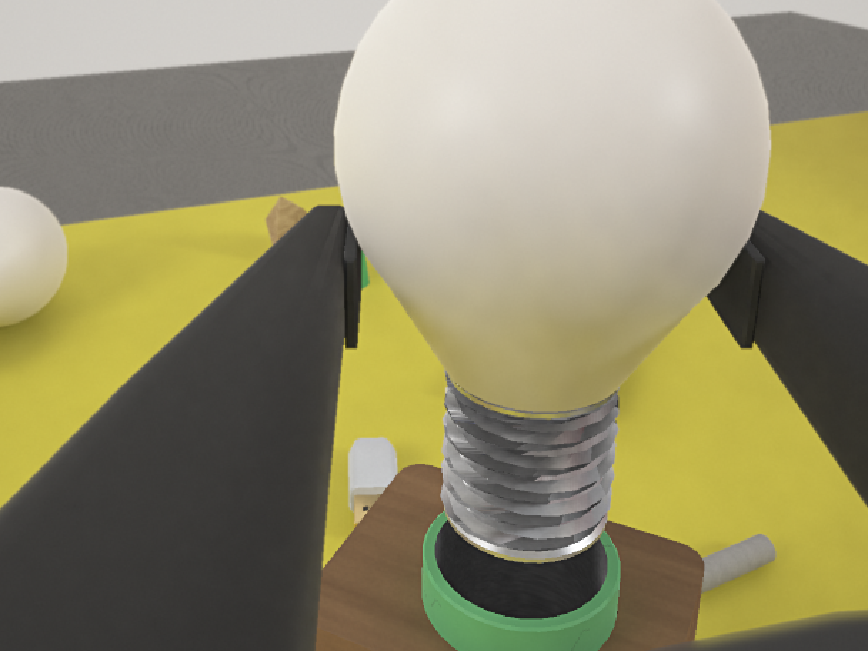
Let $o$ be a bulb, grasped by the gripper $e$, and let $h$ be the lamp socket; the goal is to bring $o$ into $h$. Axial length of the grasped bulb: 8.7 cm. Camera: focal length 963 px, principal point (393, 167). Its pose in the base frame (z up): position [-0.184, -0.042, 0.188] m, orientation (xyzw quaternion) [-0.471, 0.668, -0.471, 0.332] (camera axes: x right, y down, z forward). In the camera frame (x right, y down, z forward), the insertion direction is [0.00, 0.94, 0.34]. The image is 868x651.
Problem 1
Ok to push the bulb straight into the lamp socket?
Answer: Yes. It's lined up and straight, so push it straight in.

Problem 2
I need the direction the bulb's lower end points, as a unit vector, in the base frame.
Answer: [0.00, 0.00, -1.00]

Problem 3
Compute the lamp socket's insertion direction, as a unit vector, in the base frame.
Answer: [0.00, 0.00, -1.00]

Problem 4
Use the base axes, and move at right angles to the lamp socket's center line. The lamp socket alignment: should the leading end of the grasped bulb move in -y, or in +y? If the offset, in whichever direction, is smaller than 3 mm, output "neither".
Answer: neither
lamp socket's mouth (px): (520, 552)
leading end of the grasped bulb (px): (524, 508)
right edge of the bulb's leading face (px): (602, 516)
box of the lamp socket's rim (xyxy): [434, 496, 607, 618]
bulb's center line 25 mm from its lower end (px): (532, 366)
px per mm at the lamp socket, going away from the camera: 4.5
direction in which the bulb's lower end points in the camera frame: [0.00, 0.94, 0.34]
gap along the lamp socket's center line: 8.3 mm
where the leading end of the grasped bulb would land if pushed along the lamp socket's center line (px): (521, 551)
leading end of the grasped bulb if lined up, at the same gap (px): (522, 508)
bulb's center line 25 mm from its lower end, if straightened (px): (532, 366)
